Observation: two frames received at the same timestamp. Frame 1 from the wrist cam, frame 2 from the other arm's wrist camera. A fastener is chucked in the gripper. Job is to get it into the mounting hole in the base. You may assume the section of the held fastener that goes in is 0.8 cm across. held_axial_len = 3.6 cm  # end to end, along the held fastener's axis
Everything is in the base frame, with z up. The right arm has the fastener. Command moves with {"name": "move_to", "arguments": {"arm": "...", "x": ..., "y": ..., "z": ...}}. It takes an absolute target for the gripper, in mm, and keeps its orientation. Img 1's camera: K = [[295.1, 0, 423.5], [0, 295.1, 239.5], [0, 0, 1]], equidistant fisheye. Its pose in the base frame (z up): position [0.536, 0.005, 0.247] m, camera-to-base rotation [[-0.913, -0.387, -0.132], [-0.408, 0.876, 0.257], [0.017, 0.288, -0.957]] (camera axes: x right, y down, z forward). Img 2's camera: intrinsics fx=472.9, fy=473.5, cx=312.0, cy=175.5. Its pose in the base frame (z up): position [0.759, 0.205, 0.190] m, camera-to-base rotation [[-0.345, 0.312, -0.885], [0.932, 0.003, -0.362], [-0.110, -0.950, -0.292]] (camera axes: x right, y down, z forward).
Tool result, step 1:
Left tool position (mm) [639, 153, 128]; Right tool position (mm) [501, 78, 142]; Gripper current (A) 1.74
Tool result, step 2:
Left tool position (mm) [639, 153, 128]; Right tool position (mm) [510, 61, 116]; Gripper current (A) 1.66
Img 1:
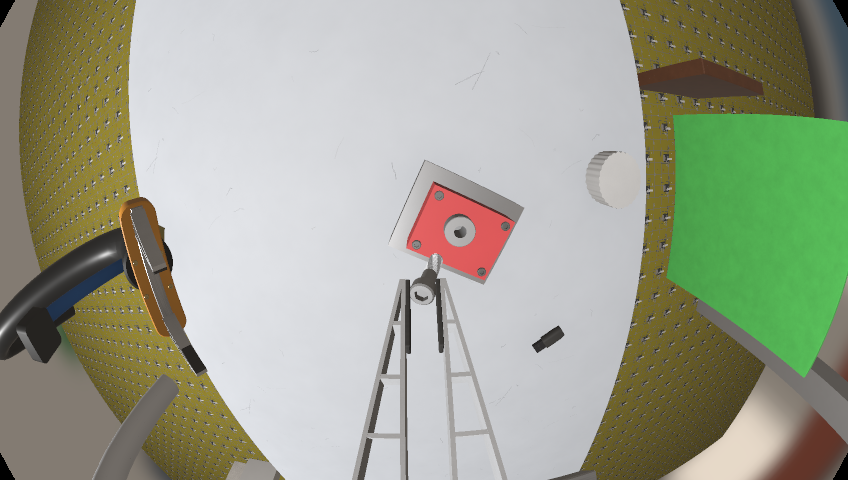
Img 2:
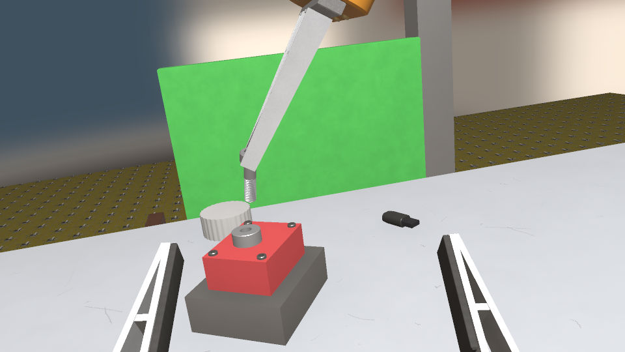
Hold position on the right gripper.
{"name": "move_to", "arguments": {"arm": "right", "x": 510, "y": 61, "z": 116}}
